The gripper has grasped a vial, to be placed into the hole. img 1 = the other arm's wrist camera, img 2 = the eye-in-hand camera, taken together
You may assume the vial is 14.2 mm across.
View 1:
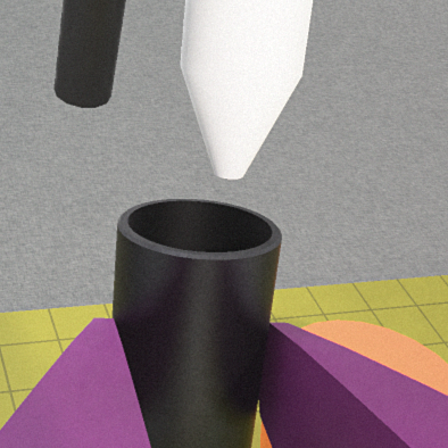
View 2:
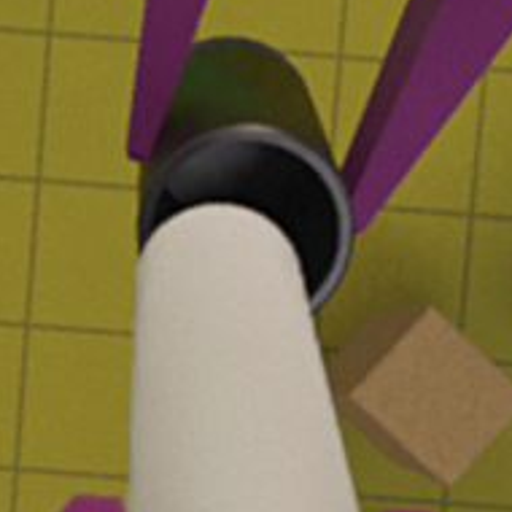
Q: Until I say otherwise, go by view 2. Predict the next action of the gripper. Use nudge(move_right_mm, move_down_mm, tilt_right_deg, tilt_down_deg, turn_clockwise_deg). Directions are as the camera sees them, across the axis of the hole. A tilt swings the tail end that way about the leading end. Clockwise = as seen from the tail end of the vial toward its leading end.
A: nudge(3.2, 0.3, 0, 0, 0)
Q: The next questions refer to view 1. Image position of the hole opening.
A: (199, 224)
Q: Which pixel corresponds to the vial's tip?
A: (228, 174)
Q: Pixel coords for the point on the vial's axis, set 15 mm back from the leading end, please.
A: (242, 49)
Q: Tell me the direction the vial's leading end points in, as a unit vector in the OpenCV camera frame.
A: [-0.05, 0.90, 0.44]
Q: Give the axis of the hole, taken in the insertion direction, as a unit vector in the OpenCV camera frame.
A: [-0.05, 0.90, 0.44]
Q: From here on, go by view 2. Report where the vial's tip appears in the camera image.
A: (213, 248)
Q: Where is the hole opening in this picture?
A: (245, 234)
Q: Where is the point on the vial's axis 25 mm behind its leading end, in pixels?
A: (221, 327)
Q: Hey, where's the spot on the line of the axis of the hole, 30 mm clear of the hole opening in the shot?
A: (260, 326)
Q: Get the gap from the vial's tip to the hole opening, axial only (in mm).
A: 6.4
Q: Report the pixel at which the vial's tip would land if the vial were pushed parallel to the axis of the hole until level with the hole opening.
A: (211, 231)
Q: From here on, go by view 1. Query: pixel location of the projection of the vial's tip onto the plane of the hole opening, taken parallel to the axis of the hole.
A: (223, 223)
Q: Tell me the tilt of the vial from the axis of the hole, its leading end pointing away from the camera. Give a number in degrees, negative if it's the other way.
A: 0
